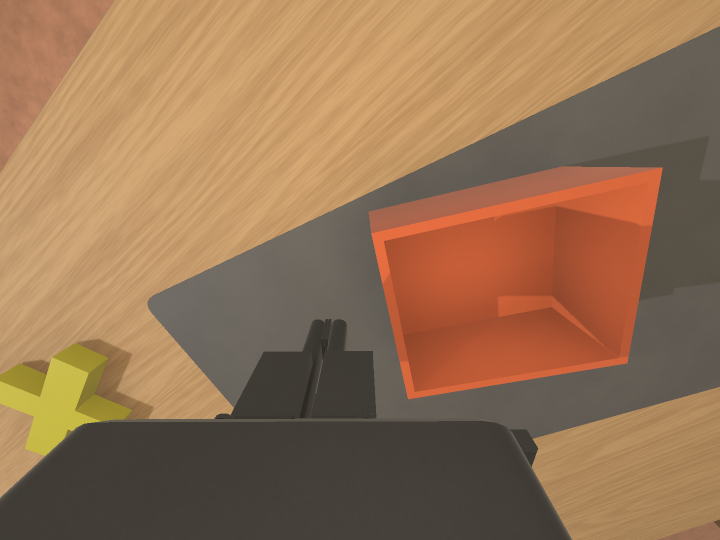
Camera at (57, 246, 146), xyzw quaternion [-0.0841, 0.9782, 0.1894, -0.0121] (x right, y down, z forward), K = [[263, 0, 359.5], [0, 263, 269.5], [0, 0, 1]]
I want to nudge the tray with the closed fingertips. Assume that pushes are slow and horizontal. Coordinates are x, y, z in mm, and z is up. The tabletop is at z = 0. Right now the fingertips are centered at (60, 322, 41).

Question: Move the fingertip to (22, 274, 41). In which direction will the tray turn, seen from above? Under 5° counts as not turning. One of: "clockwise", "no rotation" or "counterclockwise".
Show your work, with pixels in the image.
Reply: The push goes from (329, 331) to (432, 250).
In the image, it goes mostly right.
The center of mass is at (481, 276). Projected to the push's height, it's at (502, 295).
The push's line passes above the center of mass.
Pushing right, above the center of mass, turns it clockwise.
Answer: clockwise
